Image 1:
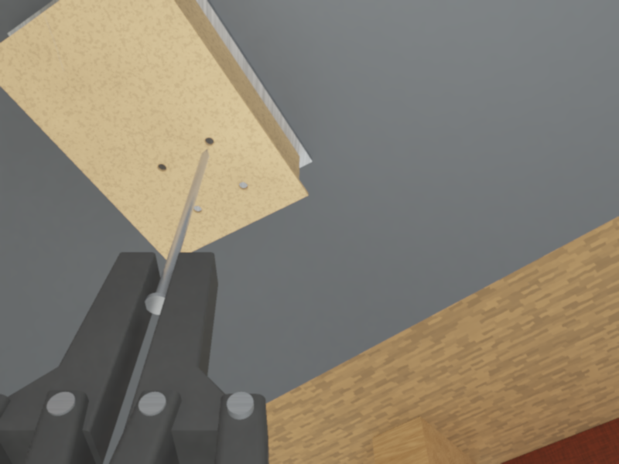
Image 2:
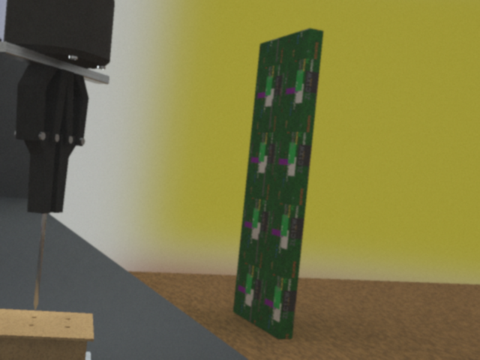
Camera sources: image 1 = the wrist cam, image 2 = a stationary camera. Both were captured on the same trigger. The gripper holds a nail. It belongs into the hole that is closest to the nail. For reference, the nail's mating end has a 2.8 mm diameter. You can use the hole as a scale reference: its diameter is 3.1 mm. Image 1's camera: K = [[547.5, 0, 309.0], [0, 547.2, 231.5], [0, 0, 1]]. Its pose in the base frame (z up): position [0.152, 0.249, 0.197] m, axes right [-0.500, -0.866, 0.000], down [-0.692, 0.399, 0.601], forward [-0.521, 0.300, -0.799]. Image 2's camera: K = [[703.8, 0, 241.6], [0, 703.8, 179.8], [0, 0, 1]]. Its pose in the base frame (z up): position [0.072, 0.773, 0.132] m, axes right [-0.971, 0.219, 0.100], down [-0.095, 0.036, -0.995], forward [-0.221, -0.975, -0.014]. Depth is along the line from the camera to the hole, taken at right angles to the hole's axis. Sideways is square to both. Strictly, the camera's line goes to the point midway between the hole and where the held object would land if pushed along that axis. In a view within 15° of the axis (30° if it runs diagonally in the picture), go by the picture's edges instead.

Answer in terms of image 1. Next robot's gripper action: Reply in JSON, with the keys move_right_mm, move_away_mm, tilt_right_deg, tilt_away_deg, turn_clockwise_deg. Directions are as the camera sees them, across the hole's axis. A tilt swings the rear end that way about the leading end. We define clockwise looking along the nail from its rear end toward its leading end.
{"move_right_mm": -0.1, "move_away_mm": -0.4, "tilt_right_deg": 0, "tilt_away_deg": 0, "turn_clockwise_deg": 0}
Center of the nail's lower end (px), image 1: [207, 149]
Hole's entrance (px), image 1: [209, 142]
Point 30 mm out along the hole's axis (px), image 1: [194, 189]
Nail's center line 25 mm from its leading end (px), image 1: [194, 189]
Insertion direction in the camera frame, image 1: [0.00, -0.60, 0.80]
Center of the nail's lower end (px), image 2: [35, 310]
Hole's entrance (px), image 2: [34, 317]
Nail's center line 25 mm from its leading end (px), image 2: [39, 270]
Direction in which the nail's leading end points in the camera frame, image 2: [-0.10, 0.99, 0.02]
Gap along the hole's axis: 4.5 mm
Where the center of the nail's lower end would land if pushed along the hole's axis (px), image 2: [34, 317]
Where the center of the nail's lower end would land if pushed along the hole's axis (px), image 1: [209, 143]
